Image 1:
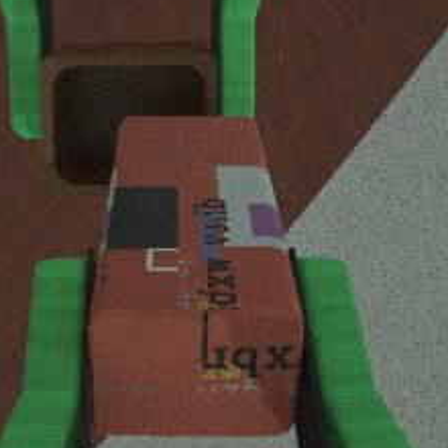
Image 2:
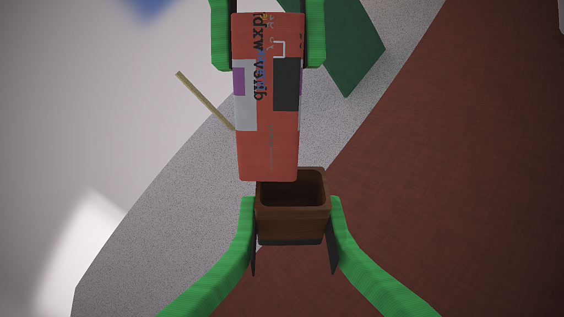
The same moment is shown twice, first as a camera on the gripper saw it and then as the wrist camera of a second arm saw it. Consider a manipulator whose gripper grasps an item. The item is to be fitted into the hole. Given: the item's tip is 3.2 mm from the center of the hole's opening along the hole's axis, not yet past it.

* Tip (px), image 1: (188, 162)
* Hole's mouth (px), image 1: (129, 125)
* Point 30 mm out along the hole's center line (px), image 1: (117, 170)
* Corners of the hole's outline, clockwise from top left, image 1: (51, 66), (206, 64), (206, 183), (54, 185)
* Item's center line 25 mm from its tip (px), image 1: (190, 247)
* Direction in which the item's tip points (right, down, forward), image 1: [0.07, -0.29, 0.95]
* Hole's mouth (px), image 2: (292, 186)
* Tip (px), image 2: (268, 170)
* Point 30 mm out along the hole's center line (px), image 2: (298, 109)
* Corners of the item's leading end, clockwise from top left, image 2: (243, 159), (294, 160), (297, 182), (238, 181)
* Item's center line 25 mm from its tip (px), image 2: (268, 99)
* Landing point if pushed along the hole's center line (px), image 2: (268, 176)
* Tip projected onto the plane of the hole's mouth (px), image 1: (187, 158)
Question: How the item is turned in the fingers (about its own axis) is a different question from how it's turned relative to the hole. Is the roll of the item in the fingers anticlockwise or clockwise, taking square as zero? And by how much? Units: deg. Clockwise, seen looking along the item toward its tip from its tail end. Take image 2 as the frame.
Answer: 1° anticlockwise
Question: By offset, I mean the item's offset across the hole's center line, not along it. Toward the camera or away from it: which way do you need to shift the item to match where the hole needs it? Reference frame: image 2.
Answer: Toward
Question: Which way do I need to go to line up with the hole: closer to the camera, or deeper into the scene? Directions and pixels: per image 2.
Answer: Closer to the camera.
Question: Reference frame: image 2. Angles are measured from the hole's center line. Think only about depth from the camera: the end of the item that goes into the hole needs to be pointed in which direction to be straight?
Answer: Away from the camera
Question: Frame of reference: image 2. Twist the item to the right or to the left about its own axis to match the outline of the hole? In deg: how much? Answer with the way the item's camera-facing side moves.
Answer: 1° right
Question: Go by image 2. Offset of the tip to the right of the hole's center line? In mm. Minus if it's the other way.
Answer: -8.4
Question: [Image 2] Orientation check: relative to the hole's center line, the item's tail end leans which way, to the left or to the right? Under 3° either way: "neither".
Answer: neither
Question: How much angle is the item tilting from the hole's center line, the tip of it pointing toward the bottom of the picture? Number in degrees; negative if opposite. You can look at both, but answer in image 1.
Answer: -11
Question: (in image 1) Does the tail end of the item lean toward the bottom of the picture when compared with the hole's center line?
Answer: Yes
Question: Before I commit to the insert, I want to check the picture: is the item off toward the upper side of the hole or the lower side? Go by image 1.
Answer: It's off toward the lower side in the picture.
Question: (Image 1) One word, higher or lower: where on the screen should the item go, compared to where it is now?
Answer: higher
